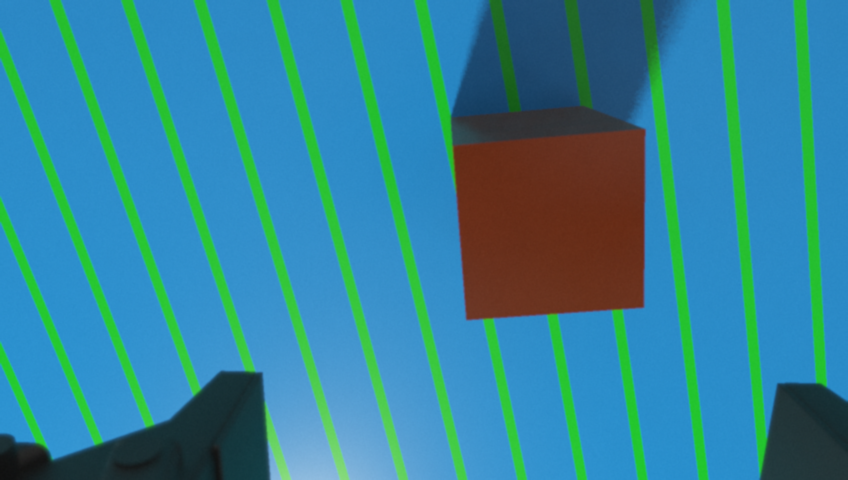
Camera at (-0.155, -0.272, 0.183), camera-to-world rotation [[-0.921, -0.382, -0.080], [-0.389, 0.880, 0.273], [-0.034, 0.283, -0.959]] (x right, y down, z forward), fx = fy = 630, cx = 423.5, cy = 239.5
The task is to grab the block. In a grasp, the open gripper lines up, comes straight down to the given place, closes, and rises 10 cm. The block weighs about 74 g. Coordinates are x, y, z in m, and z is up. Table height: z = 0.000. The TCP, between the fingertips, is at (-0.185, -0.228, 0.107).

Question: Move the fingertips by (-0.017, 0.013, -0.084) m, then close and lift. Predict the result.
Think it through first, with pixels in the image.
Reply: Open fingertips: (392, 323) and (642, 327)
Their height above the table: 0.024 m
Way in: clear.
Between the pads: nothing. They close 0.005 m to the side of it.
Answer: The fingers miss it, and close on air.
